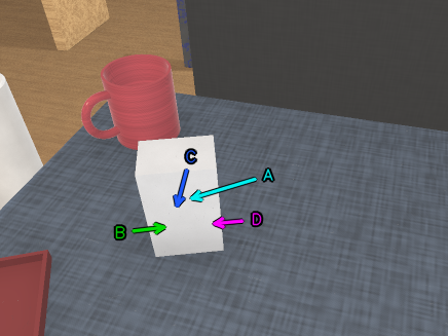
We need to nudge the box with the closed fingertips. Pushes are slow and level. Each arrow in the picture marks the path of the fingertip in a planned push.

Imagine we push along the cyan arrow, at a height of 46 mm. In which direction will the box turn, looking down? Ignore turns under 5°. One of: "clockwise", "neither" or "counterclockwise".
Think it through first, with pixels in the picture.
The push goes from (255, 179) to (192, 198).
In the picture, it goes mostly left.
The center of mass is at (183, 198).
The push's line passes through the center of mass.
Pushing left, through the center of mass, slides it with almost no turn.
Answer: neither
